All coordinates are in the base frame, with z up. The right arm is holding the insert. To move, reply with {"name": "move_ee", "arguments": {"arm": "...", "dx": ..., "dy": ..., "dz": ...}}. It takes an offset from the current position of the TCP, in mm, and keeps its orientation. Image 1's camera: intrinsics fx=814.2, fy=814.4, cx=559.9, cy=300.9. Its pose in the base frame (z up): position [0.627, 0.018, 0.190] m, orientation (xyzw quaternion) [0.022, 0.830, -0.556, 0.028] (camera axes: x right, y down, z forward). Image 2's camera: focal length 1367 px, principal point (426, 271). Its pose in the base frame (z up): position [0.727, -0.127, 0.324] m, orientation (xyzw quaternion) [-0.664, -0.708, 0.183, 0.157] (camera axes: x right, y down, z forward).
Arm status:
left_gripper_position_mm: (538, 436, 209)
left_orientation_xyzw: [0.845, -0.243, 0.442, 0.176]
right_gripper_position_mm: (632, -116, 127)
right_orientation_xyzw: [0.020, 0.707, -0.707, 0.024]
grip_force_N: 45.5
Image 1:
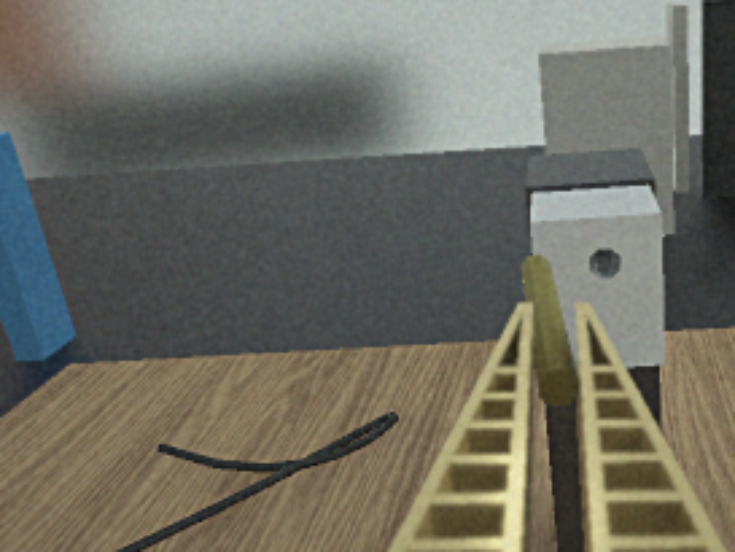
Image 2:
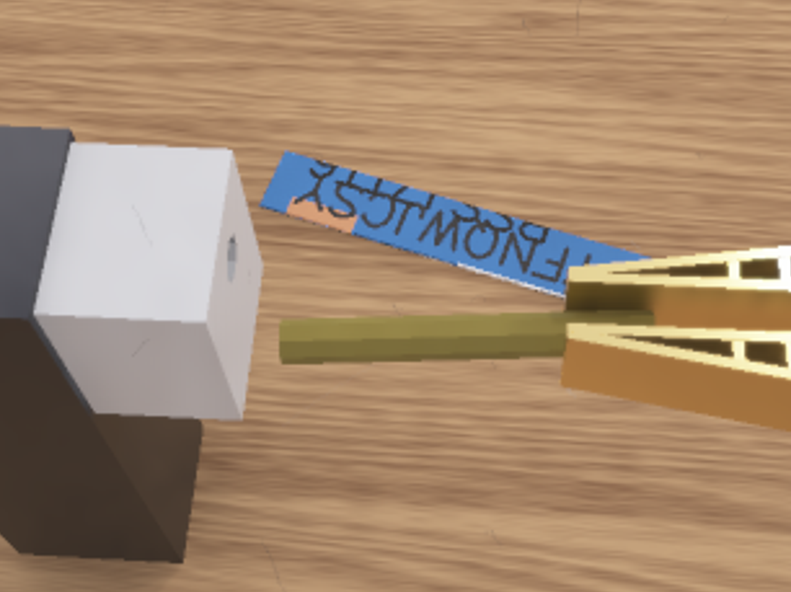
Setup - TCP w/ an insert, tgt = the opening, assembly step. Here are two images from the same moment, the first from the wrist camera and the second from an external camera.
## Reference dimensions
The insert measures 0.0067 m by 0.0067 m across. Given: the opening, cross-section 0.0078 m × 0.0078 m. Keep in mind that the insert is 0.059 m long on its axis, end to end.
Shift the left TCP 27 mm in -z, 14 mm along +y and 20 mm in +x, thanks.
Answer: {"name": "move_ee", "arguments": {"arm": "left", "dx": 20, "dy": 14, "dz": -27}}
